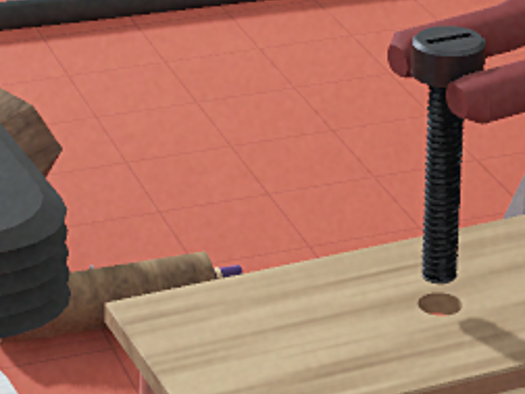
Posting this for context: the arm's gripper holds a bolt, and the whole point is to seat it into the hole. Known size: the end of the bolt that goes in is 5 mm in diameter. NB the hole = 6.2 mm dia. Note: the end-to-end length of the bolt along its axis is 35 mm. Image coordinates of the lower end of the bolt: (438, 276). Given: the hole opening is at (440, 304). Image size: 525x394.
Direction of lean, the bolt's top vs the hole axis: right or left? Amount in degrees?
1° left
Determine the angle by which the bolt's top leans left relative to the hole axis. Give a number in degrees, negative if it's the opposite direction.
+1
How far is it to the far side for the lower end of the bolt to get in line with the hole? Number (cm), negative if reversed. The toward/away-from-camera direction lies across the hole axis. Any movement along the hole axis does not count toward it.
+0.03
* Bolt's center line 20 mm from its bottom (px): (444, 144)
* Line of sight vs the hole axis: 59°
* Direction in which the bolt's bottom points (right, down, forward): [0.01, 0.89, 0.45]
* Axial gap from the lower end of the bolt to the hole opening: 0.46 cm
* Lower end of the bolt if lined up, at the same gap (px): (441, 275)
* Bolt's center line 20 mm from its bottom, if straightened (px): (445, 144)
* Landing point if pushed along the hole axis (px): (437, 305)
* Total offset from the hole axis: 0.04 cm
